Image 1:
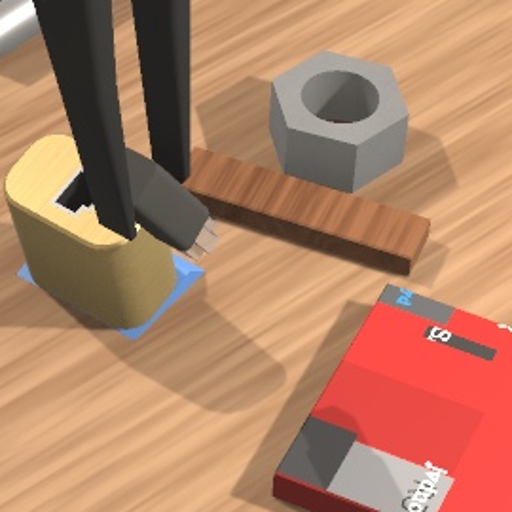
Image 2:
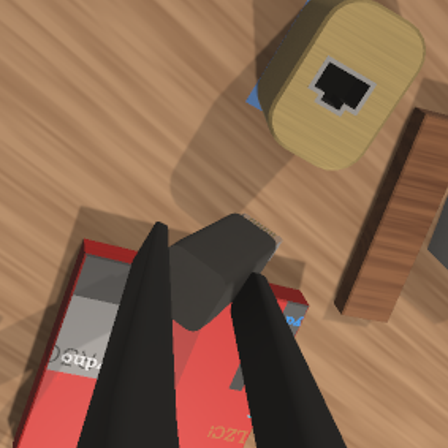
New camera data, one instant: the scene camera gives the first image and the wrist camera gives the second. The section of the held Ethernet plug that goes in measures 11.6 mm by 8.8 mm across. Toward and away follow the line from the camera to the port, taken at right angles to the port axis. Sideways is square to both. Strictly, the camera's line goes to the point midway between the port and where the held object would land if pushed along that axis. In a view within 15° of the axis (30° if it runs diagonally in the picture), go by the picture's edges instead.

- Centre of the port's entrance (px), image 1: [78, 191]
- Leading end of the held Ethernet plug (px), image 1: [199, 238]
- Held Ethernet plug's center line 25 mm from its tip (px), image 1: [168, 212]
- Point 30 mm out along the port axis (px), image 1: [60, 127]
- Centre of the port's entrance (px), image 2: [342, 85]
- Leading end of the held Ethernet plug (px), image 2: [257, 236]
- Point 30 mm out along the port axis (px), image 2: [368, 108]
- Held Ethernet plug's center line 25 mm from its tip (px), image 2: [231, 255]
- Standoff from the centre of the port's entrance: 10.1 mm
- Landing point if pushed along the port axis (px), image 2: [255, 222]
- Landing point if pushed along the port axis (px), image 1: [203, 258]
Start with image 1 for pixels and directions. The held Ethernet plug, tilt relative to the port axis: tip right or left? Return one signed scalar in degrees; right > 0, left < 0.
+16
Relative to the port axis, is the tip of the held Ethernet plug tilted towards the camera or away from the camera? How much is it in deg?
14° away
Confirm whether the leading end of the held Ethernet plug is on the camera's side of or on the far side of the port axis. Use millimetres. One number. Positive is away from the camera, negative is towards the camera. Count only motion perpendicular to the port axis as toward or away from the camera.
-31.2
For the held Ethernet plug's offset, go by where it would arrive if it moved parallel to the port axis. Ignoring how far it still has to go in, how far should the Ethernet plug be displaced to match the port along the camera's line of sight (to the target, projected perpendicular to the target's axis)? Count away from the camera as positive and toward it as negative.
+31.2 mm
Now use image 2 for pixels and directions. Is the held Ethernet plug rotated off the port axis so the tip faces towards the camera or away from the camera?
Away
